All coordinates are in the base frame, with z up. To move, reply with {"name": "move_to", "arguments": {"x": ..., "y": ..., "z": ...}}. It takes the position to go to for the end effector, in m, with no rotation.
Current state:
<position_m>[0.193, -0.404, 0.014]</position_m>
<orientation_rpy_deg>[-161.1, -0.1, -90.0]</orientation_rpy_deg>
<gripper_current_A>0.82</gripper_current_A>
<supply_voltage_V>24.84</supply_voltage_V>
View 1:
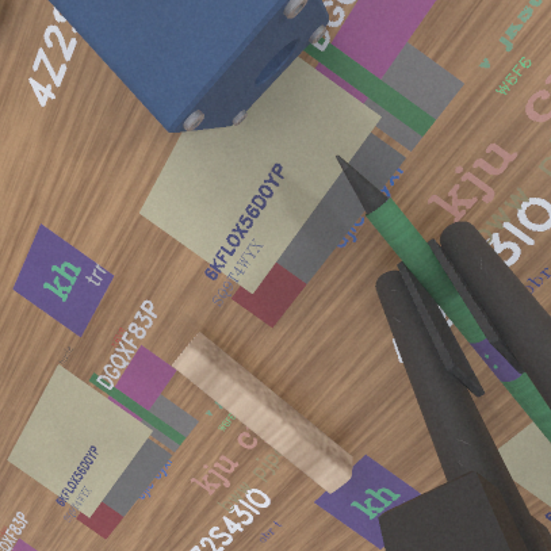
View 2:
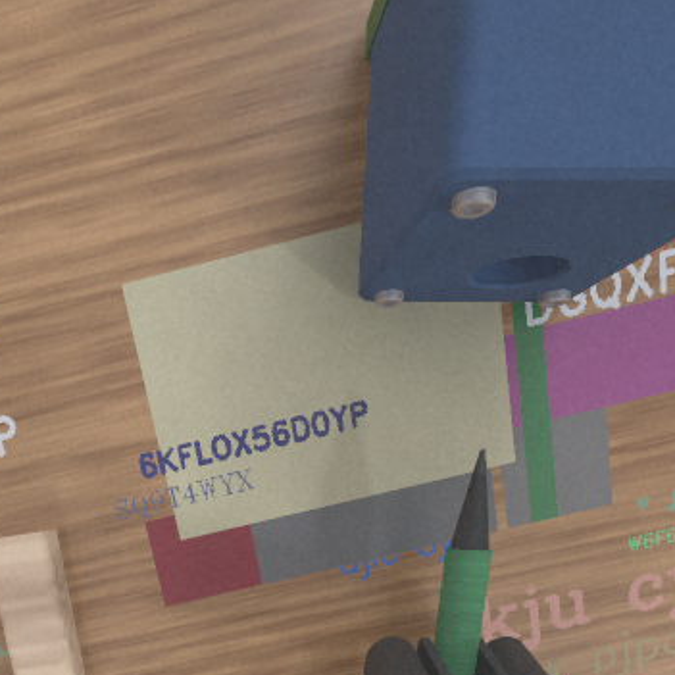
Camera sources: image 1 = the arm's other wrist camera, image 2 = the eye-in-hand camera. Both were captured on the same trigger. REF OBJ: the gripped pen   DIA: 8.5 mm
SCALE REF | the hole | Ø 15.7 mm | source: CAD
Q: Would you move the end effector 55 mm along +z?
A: {"name": "move_to", "arguments": {"x": 0.193, "y": -0.404, "z": 0.069}}

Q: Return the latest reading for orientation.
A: [-161.1, -0.1, -90.0]
